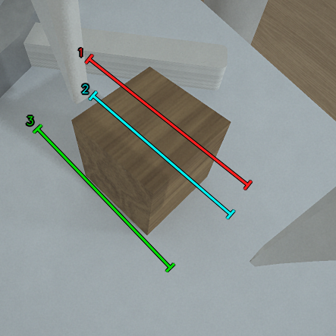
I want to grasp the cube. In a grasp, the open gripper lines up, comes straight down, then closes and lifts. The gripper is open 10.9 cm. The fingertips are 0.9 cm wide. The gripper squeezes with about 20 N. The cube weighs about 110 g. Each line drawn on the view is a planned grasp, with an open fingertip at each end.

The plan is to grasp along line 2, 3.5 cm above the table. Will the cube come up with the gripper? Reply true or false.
true
